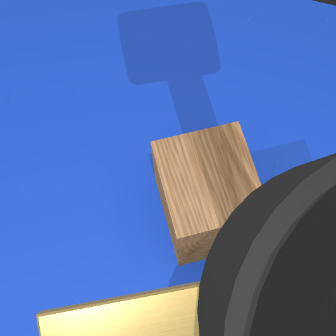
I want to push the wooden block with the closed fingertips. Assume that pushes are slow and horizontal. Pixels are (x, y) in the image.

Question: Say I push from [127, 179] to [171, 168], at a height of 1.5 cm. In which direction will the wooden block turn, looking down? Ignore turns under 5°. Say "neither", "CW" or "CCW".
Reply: CW
